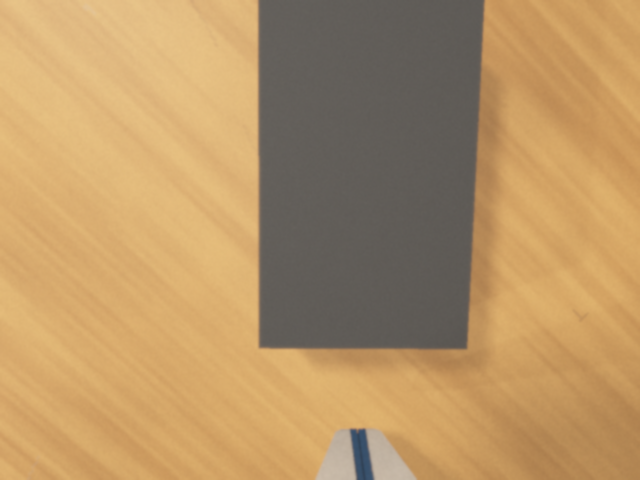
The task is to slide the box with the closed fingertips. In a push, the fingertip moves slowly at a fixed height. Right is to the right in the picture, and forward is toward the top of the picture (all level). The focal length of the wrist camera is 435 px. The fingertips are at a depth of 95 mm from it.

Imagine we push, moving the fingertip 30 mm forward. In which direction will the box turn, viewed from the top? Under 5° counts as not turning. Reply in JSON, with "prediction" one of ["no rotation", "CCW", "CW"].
{"prediction": "no rotation"}

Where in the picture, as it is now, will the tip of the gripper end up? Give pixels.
(358, 302)

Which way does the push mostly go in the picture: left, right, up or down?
up
